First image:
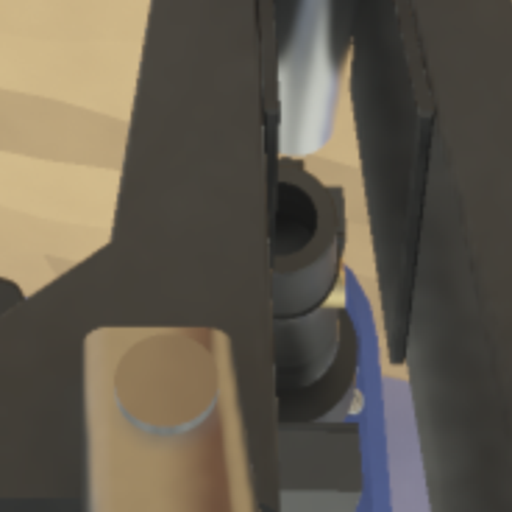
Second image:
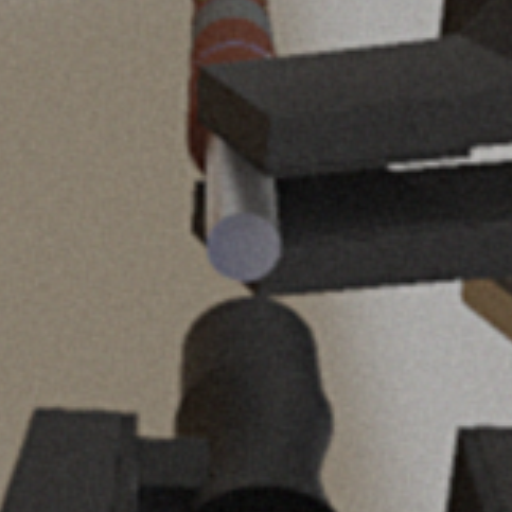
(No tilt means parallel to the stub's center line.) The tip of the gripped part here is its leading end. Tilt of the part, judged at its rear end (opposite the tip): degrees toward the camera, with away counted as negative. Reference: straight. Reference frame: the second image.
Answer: -4°
